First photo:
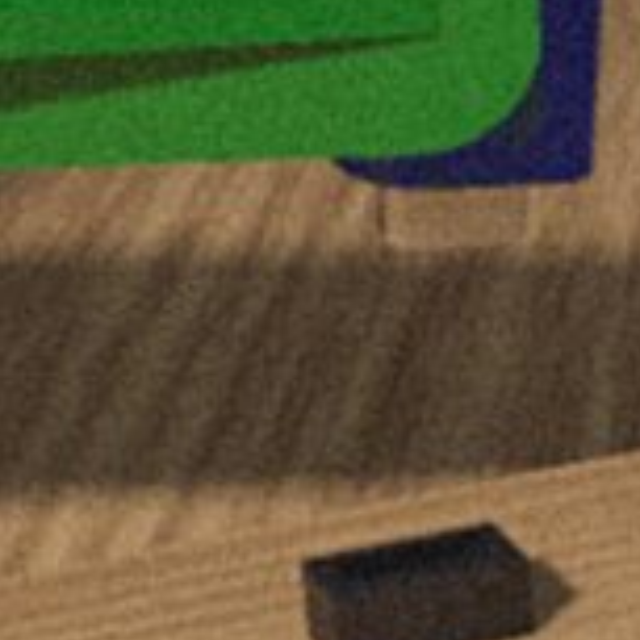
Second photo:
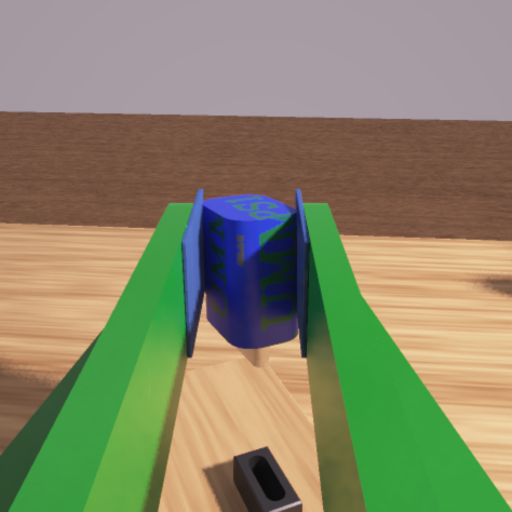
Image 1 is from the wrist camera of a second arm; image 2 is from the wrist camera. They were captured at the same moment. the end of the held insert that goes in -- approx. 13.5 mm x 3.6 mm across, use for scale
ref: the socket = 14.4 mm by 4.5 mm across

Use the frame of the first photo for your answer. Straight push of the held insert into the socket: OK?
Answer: No. Tilt the held insert's upper end 6° left, pivoting on its leading end. Shift the held insert 6 mm left and 3 mm to the near side. Then guide it straight in.
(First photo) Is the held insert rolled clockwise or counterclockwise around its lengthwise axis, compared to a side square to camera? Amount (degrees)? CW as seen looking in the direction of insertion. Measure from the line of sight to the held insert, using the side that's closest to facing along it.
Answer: Counterclockwise, 25°
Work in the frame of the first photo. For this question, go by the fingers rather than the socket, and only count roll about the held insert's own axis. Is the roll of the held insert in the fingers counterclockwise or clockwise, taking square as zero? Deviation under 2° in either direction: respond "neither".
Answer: Counterclockwise
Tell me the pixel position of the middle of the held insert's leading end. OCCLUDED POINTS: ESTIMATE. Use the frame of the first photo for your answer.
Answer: [453, 239]
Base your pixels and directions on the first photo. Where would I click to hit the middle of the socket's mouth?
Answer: [415, 557]
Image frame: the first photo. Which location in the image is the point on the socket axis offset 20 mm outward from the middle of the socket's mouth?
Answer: [397, 349]
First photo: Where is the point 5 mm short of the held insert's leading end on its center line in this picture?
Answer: [456, 182]
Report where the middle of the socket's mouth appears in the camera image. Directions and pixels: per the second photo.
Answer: [266, 477]
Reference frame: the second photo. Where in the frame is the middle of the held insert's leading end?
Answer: [251, 354]
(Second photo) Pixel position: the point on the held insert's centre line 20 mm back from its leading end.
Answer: [249, 267]
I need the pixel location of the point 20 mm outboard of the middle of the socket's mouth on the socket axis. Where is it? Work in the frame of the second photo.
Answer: [266, 404]
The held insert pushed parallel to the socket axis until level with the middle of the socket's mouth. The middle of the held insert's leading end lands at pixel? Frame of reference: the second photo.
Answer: [252, 459]
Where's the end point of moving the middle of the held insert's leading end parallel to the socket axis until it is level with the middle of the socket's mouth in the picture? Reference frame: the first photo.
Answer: [476, 540]
